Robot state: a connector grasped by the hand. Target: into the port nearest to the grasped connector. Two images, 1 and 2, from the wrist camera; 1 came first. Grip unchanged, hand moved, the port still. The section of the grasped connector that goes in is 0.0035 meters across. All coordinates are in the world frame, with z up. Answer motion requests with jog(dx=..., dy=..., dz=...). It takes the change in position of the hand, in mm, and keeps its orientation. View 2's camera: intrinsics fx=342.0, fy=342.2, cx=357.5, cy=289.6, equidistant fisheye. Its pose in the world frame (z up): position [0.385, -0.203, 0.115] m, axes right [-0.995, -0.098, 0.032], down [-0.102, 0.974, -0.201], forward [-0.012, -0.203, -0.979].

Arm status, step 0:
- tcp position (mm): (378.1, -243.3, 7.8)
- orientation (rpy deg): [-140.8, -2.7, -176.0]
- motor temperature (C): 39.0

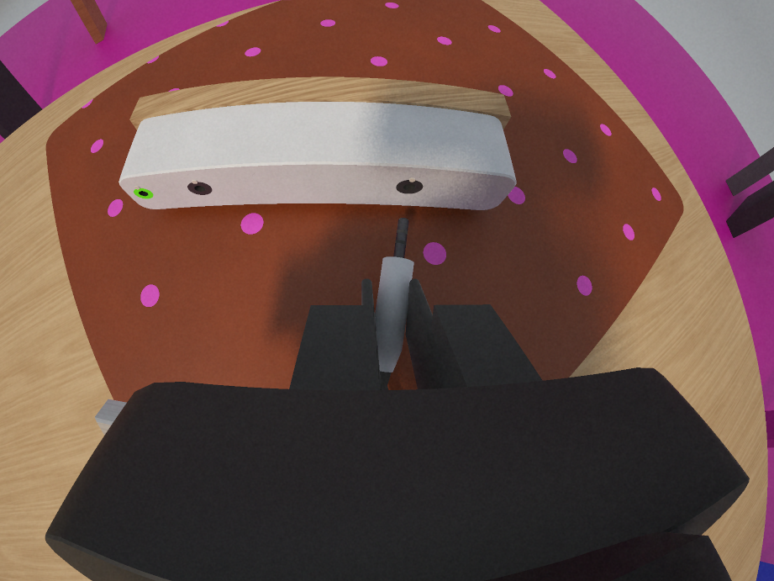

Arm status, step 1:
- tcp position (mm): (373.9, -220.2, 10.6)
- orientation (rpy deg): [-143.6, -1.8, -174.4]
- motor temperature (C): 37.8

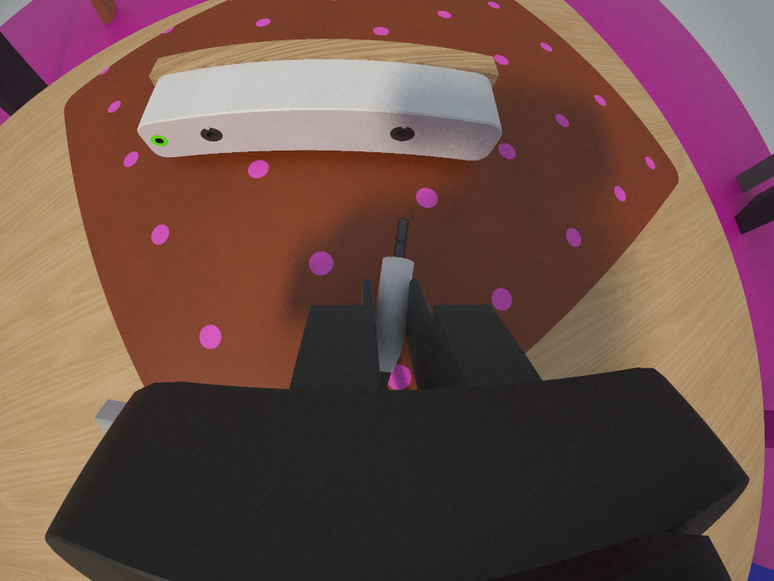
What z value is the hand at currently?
10.6 mm

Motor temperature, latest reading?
37.8 C

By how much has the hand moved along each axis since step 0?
(-4.2, 23.1, 2.8)
